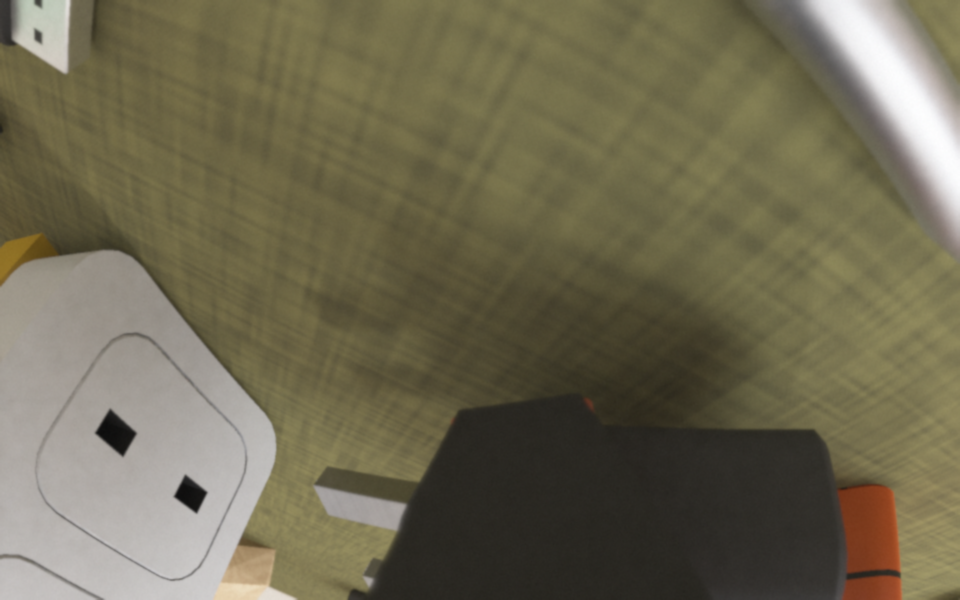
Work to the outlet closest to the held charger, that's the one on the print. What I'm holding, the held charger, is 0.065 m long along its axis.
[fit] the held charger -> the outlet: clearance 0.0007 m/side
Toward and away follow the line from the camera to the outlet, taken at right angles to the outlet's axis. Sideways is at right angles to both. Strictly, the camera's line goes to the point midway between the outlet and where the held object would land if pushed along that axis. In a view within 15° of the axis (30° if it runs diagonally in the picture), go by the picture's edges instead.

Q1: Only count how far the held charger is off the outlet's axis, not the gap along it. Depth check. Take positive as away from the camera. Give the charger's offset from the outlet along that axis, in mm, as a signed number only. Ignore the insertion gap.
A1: +10

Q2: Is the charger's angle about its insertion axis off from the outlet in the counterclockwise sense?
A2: No.

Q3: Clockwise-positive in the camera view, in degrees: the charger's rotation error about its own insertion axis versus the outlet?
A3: 18°

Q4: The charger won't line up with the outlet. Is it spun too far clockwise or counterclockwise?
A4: It's spun 18° too far clockwise.

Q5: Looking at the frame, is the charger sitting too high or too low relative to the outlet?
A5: Too low

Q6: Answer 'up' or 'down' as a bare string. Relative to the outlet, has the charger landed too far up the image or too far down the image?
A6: down
